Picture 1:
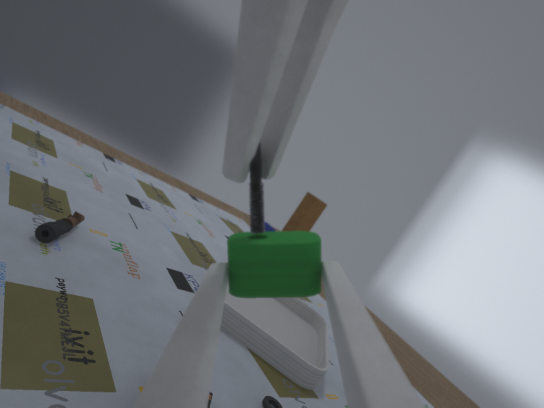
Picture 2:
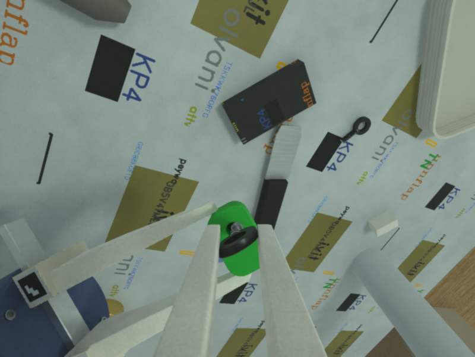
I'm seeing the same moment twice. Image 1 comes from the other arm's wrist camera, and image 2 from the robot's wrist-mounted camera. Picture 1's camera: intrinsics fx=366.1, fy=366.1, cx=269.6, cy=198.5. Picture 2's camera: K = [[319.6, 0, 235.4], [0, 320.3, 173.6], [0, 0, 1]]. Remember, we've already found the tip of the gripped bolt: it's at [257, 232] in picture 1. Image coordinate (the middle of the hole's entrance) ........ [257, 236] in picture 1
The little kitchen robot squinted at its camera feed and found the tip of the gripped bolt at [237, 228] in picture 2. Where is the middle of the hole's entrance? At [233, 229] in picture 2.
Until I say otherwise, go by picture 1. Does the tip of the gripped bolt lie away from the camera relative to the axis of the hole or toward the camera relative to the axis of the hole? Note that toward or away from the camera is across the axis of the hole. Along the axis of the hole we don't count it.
Away
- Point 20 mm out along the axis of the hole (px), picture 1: [256, 173]
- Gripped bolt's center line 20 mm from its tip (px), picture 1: [256, 169]
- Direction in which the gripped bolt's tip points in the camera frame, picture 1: [0.02, 0.99, 0.11]
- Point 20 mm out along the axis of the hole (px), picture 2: [232, 242]
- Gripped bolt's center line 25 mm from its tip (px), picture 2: [236, 244]
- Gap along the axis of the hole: 1.1 mm
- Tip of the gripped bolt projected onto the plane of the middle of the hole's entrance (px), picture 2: [237, 227]
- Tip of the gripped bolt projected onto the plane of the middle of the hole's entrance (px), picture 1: [257, 235]
